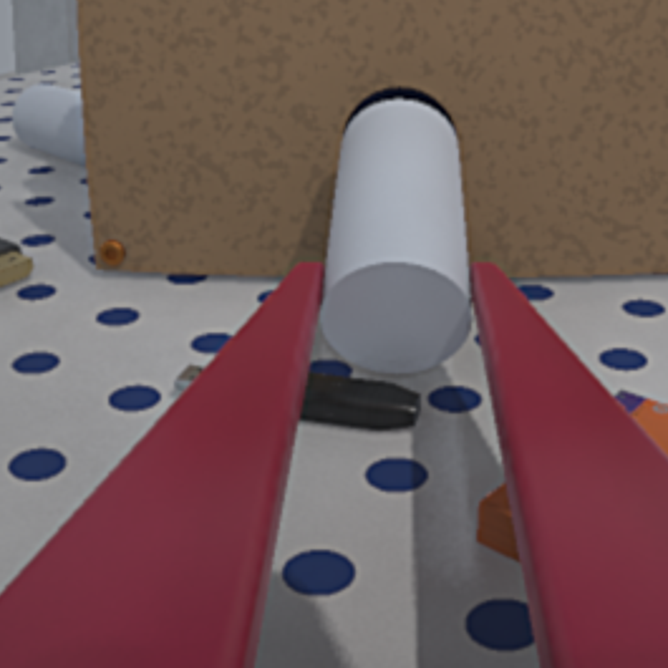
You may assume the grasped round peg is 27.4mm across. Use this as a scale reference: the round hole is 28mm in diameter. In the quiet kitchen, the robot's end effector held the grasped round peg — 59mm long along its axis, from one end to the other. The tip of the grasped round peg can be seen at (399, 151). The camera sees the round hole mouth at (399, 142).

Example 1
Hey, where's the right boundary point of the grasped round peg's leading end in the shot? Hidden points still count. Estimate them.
(458, 151)
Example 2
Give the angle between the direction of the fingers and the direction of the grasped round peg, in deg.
16.8°
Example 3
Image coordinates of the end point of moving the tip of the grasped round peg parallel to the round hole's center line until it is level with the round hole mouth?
(399, 142)
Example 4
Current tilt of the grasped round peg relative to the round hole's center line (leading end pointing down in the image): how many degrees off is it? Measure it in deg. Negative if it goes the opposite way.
-16.7
